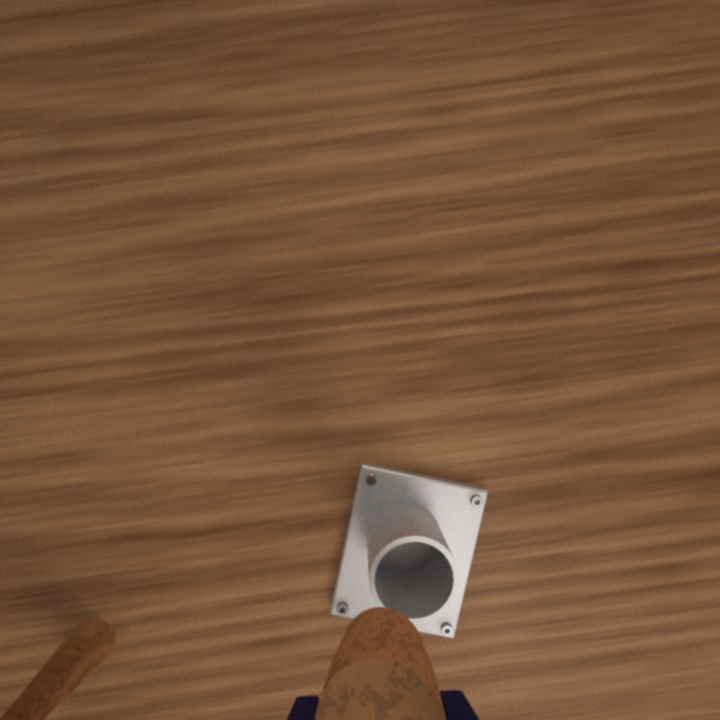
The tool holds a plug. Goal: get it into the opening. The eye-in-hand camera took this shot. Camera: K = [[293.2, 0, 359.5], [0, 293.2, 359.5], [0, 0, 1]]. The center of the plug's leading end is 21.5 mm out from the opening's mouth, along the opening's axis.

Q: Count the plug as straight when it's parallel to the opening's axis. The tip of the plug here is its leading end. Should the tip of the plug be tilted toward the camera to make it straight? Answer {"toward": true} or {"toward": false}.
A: {"toward": true}
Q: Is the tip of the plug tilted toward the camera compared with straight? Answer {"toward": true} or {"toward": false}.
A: {"toward": false}
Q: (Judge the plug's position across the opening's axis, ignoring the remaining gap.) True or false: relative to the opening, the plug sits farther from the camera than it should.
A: True
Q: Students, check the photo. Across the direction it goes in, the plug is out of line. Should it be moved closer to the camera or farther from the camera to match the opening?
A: Closer
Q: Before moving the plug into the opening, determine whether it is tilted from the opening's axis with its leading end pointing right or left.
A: right
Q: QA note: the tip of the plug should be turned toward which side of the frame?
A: Left
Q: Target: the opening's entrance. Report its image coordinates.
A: (414, 580)
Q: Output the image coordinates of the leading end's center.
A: (383, 652)
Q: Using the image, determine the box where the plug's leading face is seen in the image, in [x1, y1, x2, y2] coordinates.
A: [342, 607, 425, 699]
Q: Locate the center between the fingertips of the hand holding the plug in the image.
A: (379, 698)
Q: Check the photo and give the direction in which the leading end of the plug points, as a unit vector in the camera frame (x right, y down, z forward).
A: [0.10, 0.14, 0.99]
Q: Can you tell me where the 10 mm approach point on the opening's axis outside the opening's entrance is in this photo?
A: (419, 601)
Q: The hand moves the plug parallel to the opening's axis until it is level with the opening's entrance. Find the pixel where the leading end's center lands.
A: (378, 597)
